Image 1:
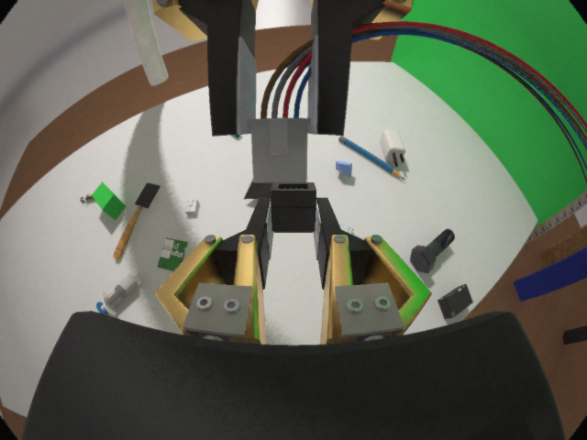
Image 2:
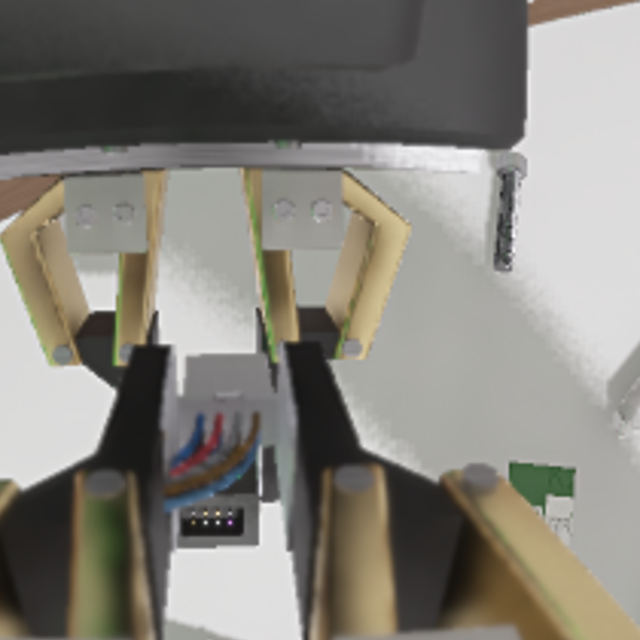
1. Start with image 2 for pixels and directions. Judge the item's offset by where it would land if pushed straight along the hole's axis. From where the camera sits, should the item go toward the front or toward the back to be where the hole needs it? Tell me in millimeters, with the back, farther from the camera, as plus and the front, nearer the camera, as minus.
+48.7 mm
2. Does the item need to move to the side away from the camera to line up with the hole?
Yes
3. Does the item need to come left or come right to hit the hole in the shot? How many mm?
Left, 3.7 mm
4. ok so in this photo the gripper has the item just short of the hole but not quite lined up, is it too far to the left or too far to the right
too far to the right
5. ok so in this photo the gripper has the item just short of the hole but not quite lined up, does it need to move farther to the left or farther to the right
farther to the left
